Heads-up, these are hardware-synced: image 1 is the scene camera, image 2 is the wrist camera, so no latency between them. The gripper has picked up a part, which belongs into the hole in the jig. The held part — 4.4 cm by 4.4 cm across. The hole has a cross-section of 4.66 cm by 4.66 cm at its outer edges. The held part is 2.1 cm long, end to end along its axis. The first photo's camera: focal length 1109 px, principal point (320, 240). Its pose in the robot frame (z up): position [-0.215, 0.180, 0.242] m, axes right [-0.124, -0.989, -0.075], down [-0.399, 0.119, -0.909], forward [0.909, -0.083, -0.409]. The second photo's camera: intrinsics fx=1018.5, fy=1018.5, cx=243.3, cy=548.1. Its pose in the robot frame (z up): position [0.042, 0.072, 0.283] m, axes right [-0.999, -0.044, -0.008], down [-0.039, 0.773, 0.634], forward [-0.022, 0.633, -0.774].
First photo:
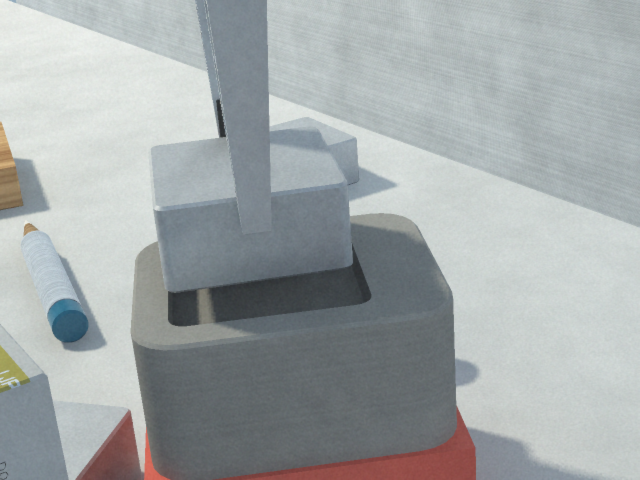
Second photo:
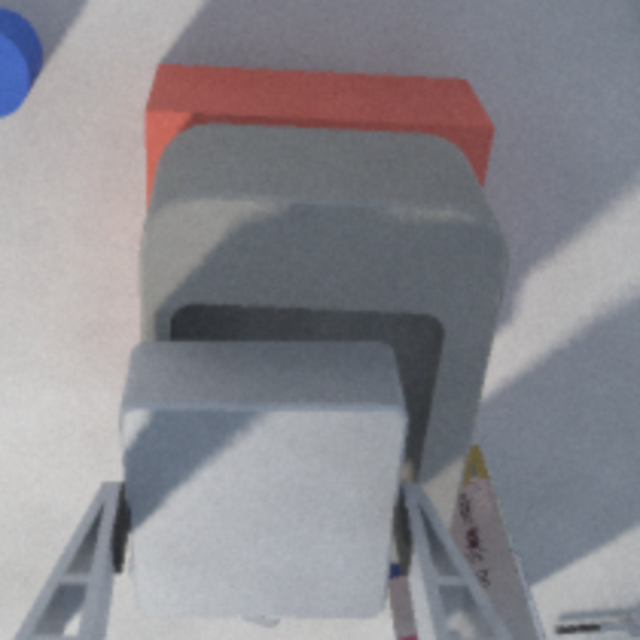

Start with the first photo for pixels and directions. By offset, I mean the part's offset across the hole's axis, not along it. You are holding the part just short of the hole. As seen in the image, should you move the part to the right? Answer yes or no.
Yes
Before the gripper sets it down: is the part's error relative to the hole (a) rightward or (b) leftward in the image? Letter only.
b
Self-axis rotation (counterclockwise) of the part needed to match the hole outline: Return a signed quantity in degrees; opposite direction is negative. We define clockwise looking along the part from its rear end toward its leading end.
-2
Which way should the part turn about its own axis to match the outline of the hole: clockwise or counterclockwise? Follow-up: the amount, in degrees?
2 degrees clockwise
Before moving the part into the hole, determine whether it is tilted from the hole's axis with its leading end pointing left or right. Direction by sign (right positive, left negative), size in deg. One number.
0
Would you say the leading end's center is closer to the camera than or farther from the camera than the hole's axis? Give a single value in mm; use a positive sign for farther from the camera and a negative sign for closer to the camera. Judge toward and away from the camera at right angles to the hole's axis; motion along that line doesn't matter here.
7
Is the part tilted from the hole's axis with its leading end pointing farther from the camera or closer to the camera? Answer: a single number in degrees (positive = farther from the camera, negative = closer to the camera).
0
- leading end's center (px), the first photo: (250, 244)
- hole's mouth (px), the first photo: (263, 271)
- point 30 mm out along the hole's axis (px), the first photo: (251, 155)
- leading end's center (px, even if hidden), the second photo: (260, 449)
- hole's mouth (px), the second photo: (298, 426)
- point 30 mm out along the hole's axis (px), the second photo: (305, 529)
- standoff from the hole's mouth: 5 mm
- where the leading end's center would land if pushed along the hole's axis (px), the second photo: (260, 435)
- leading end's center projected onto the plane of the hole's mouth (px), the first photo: (252, 260)
